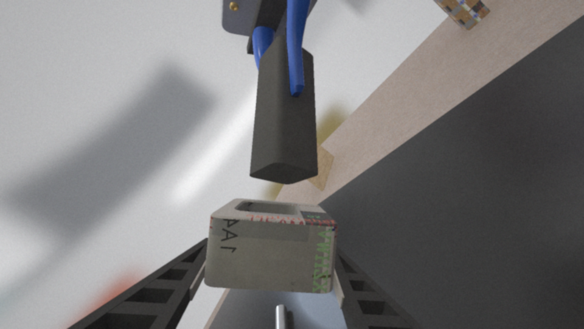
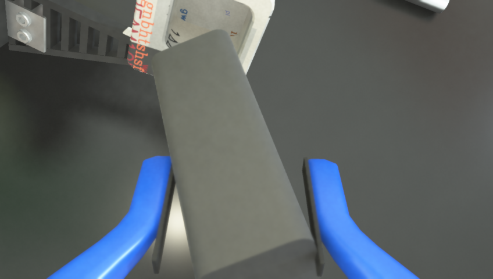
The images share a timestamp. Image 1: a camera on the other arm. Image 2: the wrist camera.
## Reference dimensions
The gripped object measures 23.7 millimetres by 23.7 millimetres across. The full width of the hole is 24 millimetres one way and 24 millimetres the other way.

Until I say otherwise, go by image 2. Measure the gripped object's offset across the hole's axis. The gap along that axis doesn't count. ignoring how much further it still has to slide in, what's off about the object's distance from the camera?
it's too far
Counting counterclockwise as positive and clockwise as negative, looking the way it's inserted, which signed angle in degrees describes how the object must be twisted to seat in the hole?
-34°
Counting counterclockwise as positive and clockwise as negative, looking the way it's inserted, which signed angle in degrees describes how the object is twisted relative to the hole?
34°
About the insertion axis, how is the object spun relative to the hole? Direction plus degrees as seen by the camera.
CCW 34°
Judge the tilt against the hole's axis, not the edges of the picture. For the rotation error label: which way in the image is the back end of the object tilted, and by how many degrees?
Right, 20°
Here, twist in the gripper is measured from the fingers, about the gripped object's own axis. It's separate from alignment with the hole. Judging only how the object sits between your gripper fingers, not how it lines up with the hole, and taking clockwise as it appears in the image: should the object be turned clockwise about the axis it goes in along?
Yes
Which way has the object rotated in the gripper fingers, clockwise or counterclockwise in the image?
Counterclockwise
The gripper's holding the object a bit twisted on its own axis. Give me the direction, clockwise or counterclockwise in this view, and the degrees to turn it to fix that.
Clockwise, 17°
